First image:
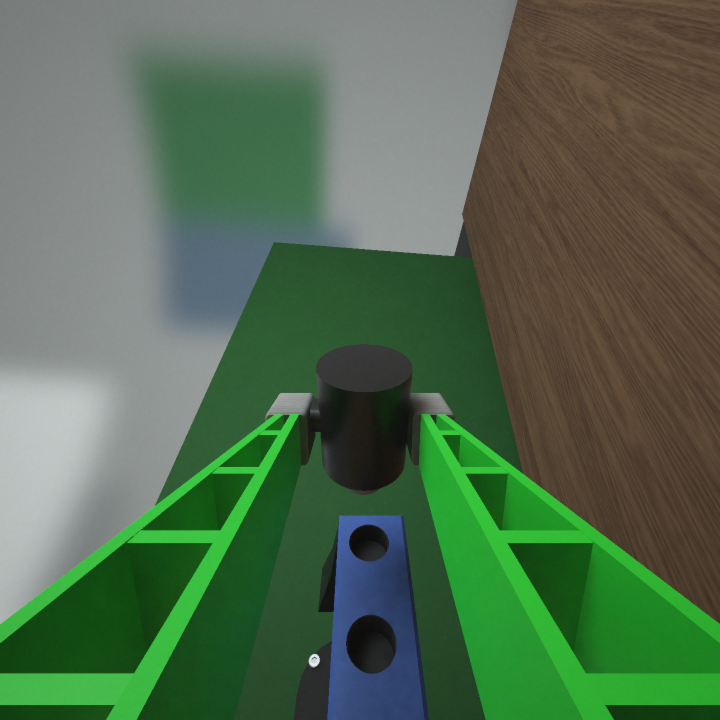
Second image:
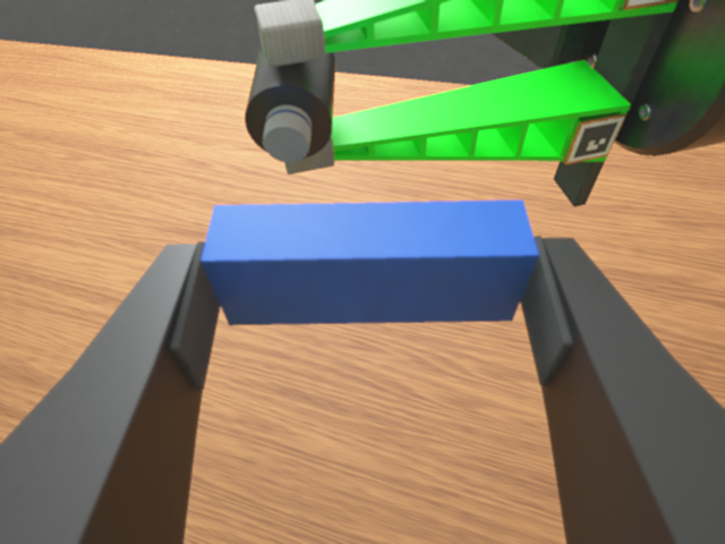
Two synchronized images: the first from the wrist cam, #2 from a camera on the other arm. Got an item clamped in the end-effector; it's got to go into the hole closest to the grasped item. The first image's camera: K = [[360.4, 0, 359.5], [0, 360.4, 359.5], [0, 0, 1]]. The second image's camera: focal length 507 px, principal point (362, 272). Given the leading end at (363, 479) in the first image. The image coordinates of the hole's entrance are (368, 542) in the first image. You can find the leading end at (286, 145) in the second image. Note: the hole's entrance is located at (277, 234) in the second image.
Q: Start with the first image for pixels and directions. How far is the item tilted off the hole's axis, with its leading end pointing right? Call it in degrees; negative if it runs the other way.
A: 0
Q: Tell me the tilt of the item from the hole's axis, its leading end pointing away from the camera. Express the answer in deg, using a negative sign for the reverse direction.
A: 0
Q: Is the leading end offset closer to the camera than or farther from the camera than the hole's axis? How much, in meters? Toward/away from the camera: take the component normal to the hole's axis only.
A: farther, 0.0002 m
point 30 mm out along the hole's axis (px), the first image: (370, 477)
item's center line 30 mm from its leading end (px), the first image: (364, 395)
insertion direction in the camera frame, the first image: [0.00, 0.88, 0.48]
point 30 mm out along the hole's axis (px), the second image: (288, 148)
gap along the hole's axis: 0.0289 m
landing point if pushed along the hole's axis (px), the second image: (274, 228)
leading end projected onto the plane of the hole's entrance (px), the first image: (363, 541)
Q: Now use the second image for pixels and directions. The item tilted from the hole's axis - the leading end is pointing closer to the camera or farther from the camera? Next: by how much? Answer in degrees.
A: 0 degrees
